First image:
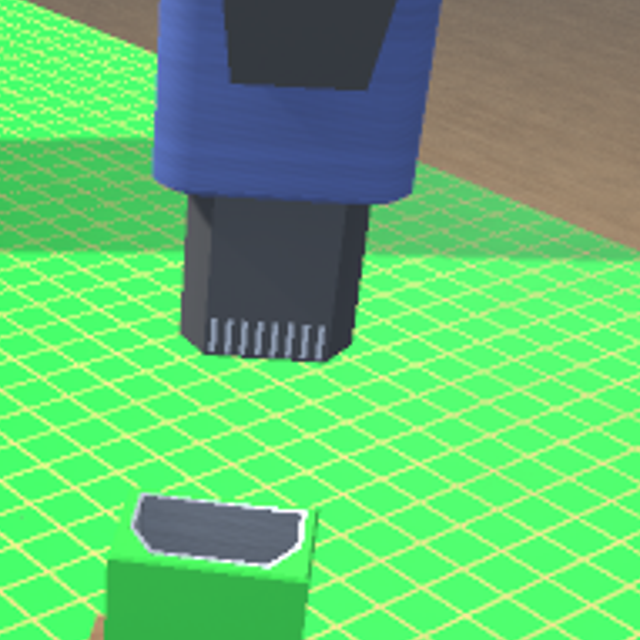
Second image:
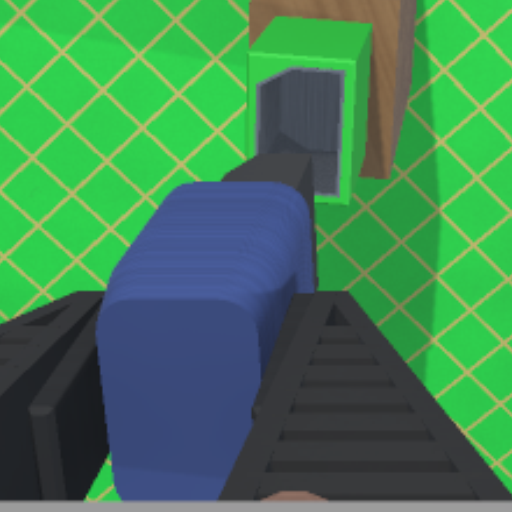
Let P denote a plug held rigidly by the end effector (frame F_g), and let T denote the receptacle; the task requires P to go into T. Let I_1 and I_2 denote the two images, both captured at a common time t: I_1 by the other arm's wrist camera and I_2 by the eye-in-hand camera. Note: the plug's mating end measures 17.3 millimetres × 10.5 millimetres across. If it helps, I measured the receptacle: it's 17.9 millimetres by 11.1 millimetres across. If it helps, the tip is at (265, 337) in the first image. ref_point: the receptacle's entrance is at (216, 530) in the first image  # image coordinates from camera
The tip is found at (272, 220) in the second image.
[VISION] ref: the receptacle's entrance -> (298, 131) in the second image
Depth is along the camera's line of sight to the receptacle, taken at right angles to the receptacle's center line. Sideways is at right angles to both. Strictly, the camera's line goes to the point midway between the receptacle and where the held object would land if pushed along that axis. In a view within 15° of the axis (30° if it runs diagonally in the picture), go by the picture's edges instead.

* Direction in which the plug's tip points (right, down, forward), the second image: [0.00, -0.30, 0.95]
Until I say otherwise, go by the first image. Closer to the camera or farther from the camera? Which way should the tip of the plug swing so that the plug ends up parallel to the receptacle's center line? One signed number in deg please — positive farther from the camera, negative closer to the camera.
0
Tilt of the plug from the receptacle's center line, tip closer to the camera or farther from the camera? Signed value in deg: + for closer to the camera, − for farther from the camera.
0
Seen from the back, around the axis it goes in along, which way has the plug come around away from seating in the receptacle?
Counterclockwise
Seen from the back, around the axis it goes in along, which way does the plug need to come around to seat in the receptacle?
Clockwise
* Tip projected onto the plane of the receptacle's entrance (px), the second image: (303, 153)
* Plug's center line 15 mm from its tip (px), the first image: (279, 190)
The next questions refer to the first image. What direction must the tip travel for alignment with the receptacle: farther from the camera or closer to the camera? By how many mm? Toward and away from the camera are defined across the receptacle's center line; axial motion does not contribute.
0 mm
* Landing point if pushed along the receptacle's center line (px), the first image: (246, 531)
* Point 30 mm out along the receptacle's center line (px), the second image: (255, 218)
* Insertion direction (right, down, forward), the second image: [0.00, -0.30, 0.95]
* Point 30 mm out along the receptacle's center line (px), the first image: (238, 271)
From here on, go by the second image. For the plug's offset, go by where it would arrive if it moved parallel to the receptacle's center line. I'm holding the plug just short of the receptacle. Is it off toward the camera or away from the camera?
It's off away from the camera.
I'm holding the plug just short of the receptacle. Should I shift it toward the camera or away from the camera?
I should shift it toward the camera.
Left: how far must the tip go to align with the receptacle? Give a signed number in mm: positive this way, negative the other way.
2
